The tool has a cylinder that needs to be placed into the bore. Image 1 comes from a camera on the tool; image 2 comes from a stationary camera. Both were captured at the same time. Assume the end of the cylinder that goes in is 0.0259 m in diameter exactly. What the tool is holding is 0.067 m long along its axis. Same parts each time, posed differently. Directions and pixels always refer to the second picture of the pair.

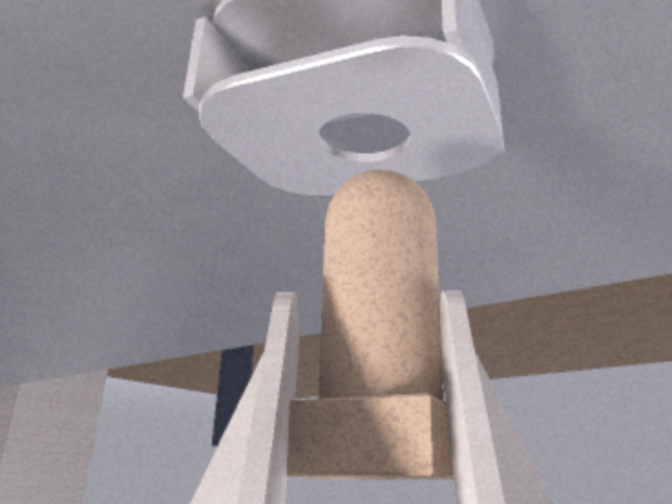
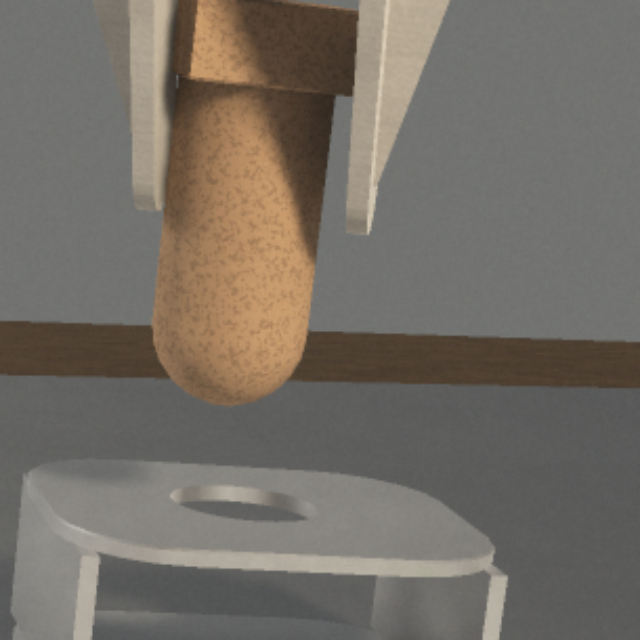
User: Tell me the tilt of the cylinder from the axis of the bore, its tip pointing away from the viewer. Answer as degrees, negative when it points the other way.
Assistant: 0

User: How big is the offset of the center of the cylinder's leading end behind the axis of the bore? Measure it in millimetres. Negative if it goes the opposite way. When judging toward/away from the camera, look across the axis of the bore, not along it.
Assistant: -15.2
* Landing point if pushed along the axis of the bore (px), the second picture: (208, 518)

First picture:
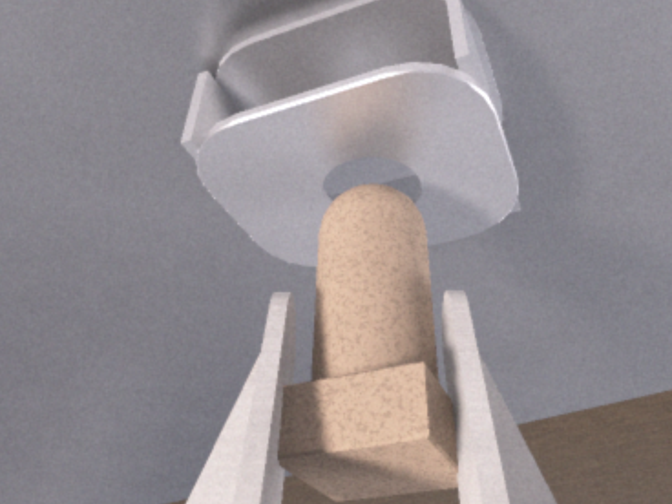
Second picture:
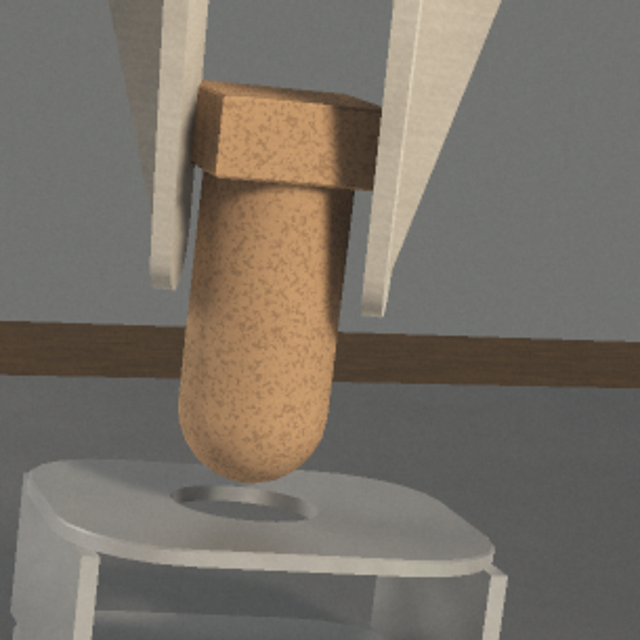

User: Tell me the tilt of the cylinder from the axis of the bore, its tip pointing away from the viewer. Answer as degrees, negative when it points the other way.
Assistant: 1

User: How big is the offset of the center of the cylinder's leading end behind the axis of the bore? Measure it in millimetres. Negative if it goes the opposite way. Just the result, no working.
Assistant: -3.3
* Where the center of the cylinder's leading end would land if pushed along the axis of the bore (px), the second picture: (241, 507)

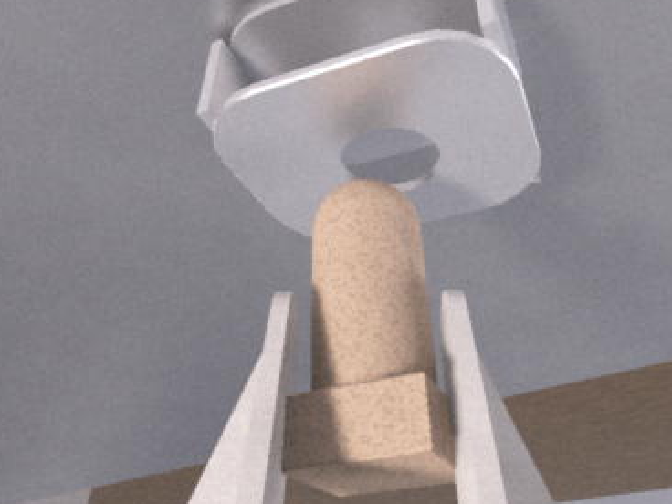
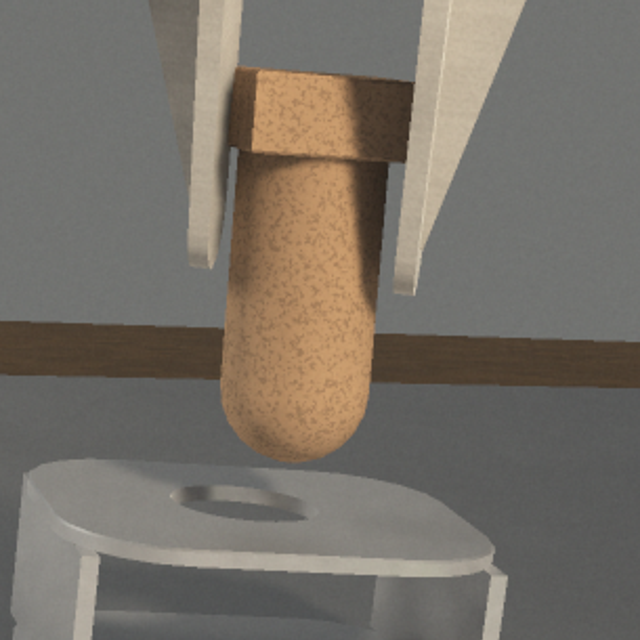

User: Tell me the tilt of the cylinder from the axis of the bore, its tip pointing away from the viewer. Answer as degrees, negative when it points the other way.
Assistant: -2

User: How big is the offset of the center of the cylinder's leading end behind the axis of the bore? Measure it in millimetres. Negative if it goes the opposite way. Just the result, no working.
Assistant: -0.6
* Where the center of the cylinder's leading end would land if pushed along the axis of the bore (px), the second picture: (282, 508)

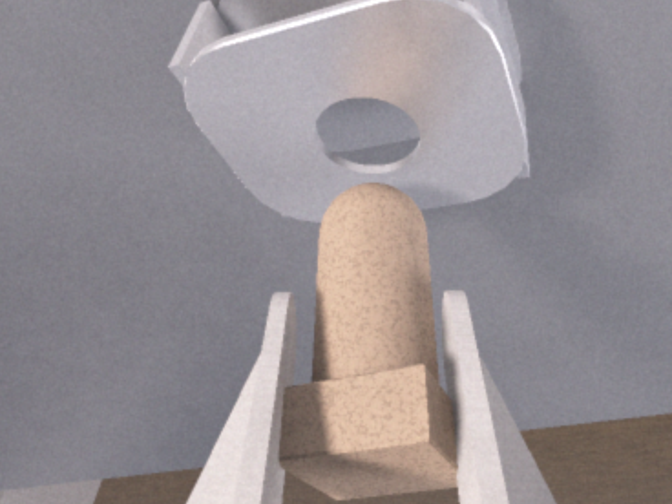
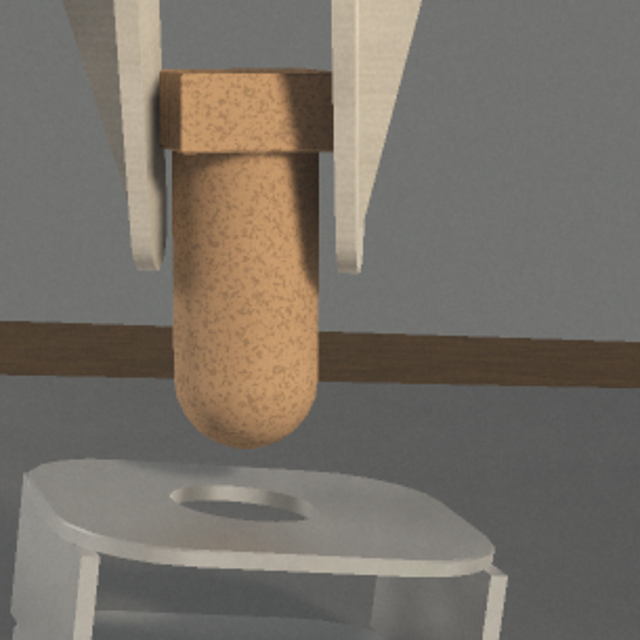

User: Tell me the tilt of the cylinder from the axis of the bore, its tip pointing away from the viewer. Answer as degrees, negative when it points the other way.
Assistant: -1

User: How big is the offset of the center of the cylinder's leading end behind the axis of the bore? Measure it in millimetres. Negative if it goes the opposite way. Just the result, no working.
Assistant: 13.1
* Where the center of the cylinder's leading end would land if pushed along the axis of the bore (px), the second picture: (241, 487)
